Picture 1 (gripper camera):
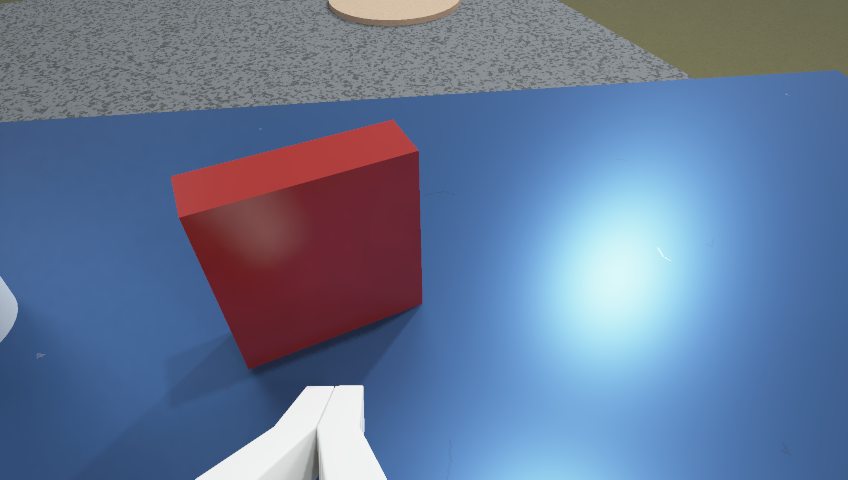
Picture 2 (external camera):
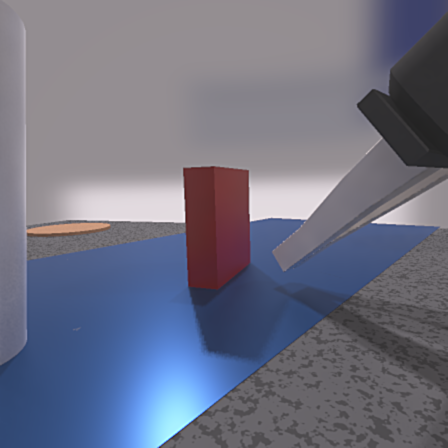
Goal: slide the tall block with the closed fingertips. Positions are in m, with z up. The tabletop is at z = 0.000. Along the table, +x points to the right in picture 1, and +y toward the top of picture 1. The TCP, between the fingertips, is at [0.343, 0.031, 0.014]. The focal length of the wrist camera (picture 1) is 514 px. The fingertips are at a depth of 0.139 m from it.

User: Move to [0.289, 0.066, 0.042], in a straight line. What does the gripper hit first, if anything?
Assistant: The tall block

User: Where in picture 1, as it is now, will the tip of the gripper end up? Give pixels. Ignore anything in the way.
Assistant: [148, 243]

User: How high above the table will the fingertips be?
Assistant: 0.042 m

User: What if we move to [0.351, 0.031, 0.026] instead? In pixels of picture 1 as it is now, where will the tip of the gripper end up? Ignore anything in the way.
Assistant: [362, 384]
